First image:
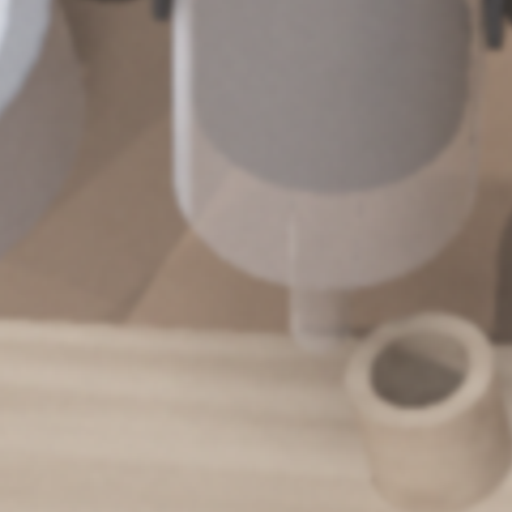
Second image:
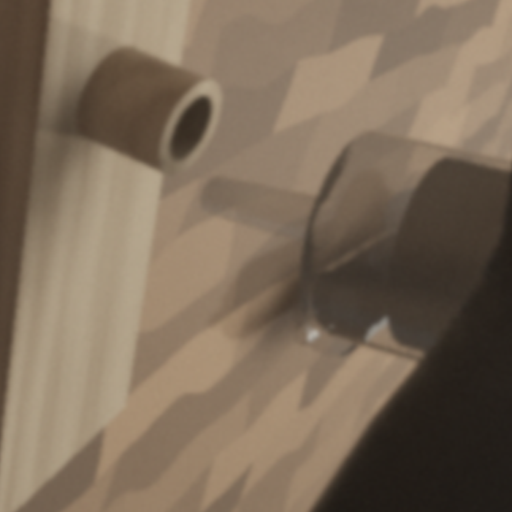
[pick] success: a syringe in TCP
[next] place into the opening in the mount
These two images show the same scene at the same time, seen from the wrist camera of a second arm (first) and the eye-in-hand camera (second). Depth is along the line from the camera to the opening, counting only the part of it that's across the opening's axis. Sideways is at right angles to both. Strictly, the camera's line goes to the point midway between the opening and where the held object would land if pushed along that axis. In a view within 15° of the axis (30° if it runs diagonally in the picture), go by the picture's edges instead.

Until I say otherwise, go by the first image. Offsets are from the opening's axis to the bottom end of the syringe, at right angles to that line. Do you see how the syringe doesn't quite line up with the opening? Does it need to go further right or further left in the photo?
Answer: It needs to go further right.
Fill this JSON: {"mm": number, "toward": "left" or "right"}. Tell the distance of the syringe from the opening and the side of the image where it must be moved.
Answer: {"mm": 5.6, "toward": "right"}
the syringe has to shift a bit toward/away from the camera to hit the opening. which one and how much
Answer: toward, 2.6 mm
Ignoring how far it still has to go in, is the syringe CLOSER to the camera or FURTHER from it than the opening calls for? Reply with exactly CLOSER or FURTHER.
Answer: FURTHER
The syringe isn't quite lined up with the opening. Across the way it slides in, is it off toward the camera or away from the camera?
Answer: away
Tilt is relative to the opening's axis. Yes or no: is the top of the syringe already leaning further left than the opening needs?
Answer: no
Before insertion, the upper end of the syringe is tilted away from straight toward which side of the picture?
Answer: Right
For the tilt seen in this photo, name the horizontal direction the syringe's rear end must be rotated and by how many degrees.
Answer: Left, 11°
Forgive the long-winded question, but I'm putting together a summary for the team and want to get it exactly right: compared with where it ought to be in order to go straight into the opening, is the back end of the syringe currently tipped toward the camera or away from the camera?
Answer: Toward
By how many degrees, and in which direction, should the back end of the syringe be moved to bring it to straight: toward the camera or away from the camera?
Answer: 4°, away from the camera
